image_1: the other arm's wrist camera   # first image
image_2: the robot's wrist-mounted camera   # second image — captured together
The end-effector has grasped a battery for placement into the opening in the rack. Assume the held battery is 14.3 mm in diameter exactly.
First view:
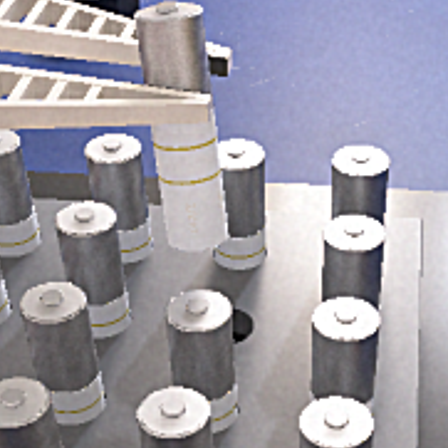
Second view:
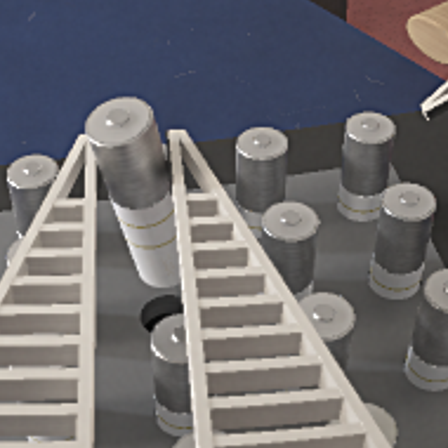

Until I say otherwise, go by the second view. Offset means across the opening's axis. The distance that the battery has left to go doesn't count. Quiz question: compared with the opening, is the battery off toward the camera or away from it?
Toward it

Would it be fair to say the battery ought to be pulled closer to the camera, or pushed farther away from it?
pushed
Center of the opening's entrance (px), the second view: x=168, y=315
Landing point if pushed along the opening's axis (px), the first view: x=205, y=324

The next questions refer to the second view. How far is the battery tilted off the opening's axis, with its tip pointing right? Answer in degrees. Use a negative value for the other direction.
9.6

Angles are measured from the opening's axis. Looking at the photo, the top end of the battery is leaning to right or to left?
left
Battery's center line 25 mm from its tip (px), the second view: x=145, y=199
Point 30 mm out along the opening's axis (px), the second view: x=164, y=236
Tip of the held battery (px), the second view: x=167, y=264
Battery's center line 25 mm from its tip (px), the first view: x=184, y=132

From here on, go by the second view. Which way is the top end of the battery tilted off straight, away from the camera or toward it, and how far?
Toward the camera, 6.1 degrees
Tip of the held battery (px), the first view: x=198, y=239
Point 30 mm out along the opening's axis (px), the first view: x=218, y=223
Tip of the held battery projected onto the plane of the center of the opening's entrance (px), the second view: x=170, y=329
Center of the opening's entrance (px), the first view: x=224, y=326
